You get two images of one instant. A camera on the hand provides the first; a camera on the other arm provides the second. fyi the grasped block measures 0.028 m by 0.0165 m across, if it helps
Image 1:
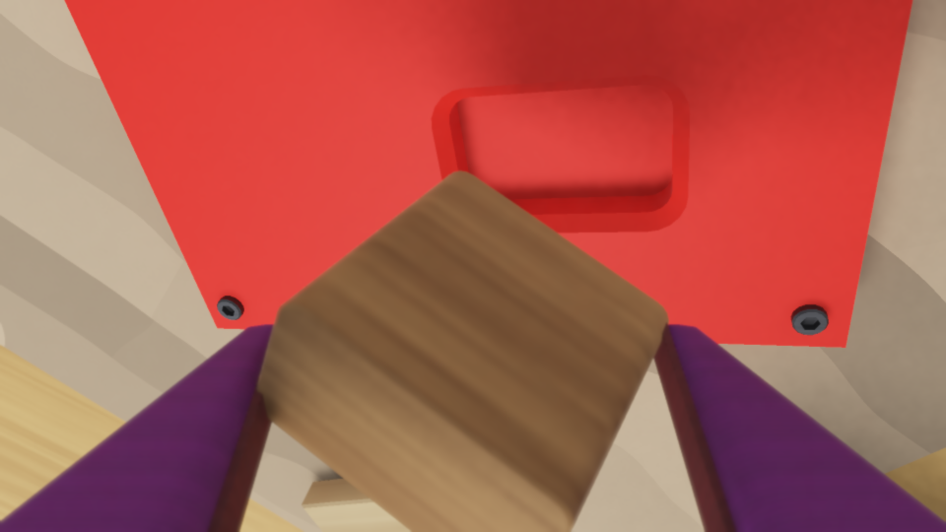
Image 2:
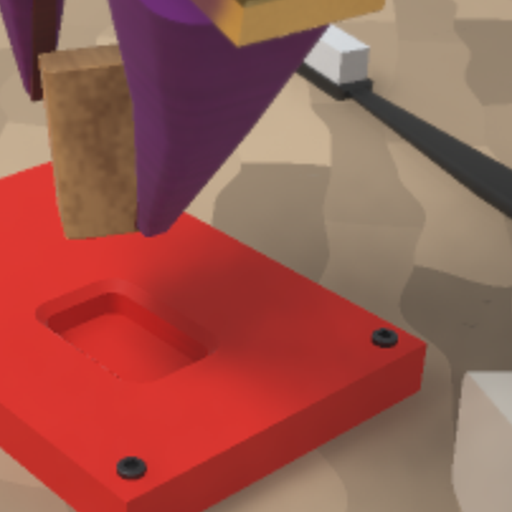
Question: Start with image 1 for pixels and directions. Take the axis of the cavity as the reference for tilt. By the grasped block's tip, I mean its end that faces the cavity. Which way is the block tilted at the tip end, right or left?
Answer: Right
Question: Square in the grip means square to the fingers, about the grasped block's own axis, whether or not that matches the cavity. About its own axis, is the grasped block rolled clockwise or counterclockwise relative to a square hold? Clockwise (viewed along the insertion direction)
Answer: clockwise
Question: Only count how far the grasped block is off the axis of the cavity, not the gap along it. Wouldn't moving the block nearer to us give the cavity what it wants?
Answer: Yes
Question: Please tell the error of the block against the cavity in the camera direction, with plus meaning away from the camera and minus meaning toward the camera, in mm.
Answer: +3.2 mm
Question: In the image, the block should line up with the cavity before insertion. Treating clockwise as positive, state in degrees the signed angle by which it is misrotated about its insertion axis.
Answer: +32°
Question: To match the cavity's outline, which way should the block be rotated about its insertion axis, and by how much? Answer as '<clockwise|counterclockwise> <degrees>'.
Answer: counterclockwise 32
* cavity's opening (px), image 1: [558, 162]
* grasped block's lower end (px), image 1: [531, 287]
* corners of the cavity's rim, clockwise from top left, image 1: [441, 104], [673, 88], [672, 219], [463, 222]
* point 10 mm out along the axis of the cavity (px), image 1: [547, 198]
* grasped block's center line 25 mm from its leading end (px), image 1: [410, 436]
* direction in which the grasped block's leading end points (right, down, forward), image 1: [0.47, -0.49, 0.74]
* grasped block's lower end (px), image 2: [108, 216]
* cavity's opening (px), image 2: [125, 327]
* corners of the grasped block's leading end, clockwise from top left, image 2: [57, 205], [145, 194], [165, 229], [66, 242]
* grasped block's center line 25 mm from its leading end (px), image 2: [91, 70]
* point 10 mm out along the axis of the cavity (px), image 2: [124, 281]
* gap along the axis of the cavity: 24.3 mm
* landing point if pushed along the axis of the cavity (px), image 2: [111, 333]
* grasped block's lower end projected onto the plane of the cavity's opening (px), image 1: [559, 183]
